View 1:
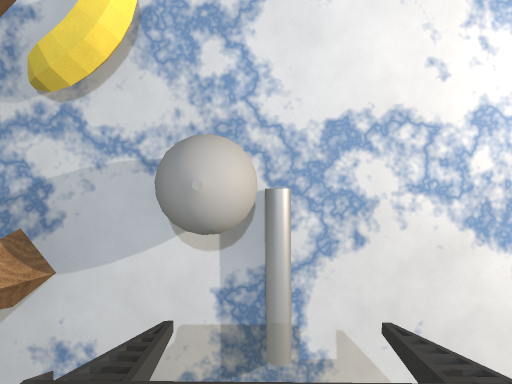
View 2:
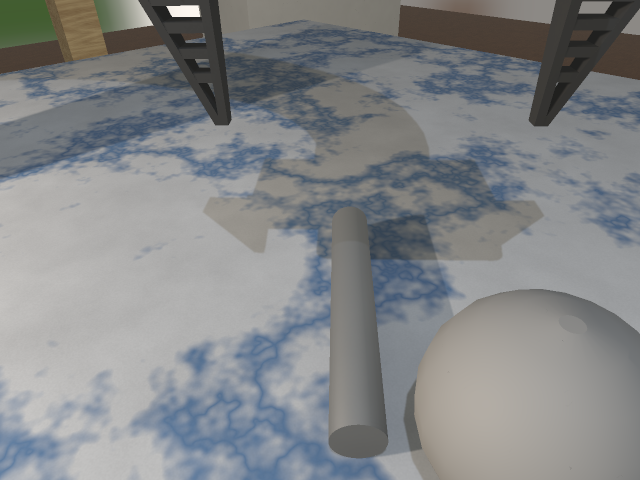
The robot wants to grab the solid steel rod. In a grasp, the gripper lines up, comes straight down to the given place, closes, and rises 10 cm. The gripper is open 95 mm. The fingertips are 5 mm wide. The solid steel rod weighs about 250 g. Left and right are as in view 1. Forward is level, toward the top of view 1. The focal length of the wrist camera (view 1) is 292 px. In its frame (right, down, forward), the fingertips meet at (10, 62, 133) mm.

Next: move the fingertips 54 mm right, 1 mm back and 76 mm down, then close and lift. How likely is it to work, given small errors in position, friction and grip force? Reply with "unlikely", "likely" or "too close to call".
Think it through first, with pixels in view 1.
Open fingertips: (278, 275) and (411, 276)
Their height above the table: 10 mm
Way in: a finger hits the solid steel rod at (279, 283).
Answer: unlikely
